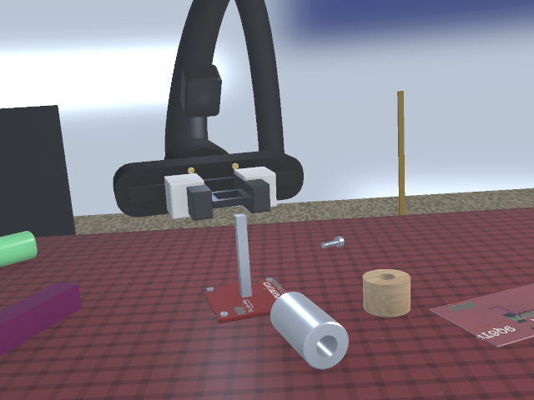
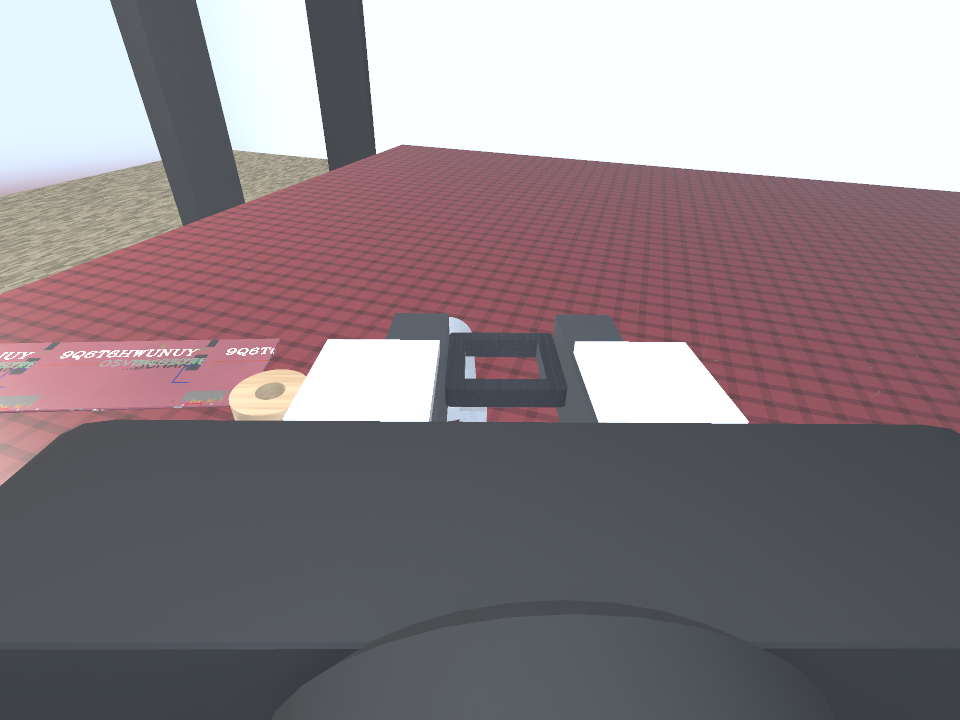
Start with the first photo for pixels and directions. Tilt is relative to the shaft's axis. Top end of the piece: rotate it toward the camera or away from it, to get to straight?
Away
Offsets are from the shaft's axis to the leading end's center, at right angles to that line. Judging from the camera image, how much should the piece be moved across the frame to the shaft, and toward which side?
7 mm toward the right
